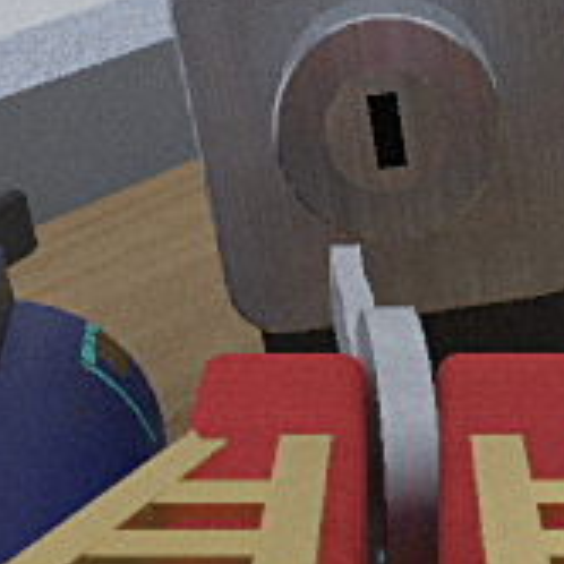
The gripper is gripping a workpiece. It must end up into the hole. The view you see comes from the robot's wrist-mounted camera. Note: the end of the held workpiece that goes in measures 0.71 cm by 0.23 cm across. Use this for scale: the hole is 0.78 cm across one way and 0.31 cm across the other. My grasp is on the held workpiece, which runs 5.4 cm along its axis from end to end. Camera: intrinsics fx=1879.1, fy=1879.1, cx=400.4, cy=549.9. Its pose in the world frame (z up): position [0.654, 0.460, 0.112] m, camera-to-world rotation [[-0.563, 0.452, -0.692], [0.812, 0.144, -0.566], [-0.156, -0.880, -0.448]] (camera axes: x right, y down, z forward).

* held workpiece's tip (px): (343, 266)
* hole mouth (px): (387, 131)
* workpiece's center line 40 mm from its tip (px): (391, 481)
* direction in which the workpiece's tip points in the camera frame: [-0.11, -0.49, 0.86]
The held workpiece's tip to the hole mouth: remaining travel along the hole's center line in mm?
Unclear from nearly end-on: probably 22 to 43 mm. A side view would help.
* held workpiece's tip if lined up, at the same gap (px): (386, 243)
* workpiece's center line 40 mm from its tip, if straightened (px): (329, 456)
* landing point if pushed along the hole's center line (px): (351, 150)
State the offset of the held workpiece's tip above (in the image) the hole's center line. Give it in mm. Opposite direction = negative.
-2
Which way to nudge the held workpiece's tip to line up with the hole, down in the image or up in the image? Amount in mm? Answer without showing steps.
up, 2 mm
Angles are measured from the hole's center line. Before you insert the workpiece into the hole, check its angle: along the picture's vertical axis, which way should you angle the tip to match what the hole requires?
Down
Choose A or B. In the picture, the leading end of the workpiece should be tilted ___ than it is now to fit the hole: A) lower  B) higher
A
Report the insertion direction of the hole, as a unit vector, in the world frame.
[-0.82, -0.57, 0.00]
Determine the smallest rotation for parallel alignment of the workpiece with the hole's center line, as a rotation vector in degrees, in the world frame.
[2, -3, -5]
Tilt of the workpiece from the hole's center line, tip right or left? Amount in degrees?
left, 6 deg
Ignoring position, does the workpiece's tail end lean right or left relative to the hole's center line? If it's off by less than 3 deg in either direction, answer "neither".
right
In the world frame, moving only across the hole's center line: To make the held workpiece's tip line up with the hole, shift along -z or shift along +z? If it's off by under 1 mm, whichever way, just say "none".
+z
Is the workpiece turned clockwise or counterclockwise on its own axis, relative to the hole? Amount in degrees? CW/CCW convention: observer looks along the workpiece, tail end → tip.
clockwise, 9 deg
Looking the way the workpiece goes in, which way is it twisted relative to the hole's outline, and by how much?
Clockwise, 9°
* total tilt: 7 deg
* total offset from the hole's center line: 4 mm
